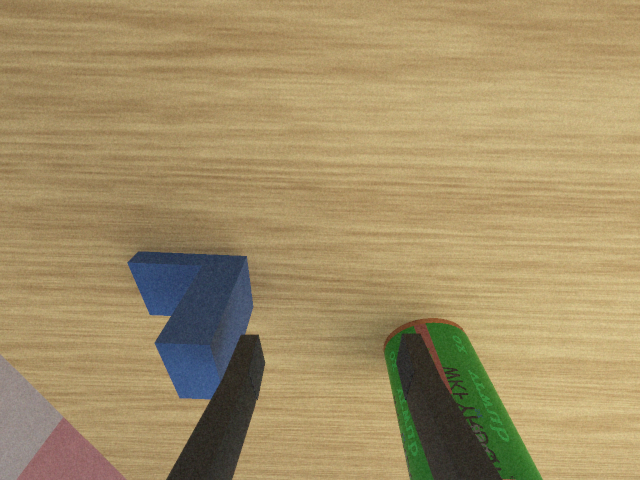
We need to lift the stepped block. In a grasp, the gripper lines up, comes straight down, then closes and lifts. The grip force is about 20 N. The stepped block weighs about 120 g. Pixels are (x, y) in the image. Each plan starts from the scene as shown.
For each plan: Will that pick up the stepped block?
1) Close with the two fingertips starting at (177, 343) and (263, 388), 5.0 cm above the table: No
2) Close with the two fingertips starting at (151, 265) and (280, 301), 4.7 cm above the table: No
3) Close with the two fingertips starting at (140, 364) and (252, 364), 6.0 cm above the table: Yes
